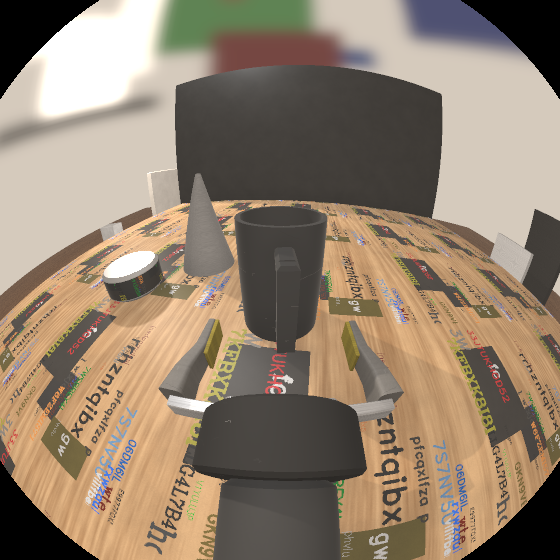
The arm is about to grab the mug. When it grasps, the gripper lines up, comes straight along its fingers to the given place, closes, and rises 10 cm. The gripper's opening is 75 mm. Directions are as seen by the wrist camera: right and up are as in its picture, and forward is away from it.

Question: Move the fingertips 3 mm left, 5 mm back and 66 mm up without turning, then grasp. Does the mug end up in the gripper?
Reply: No.

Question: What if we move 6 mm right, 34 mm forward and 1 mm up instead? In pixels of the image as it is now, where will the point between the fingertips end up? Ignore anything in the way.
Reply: (290, 317)

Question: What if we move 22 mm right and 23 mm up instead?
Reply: (318, 291)
